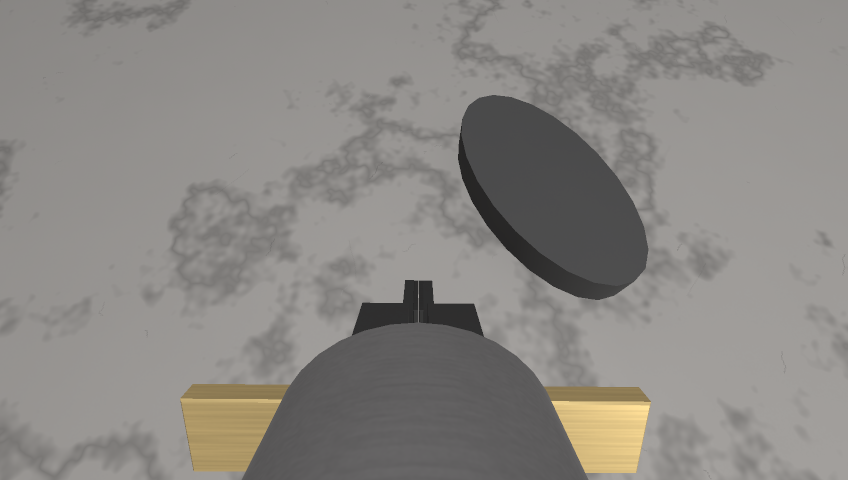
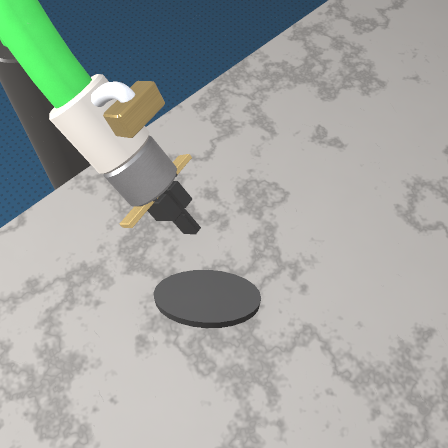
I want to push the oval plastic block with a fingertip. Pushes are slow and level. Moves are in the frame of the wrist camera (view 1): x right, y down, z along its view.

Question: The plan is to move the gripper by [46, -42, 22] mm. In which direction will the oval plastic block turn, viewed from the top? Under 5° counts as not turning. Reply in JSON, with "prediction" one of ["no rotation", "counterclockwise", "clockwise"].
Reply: {"prediction": "no rotation"}

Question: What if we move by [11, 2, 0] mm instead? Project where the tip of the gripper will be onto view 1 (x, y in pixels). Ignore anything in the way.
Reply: [447, 314]
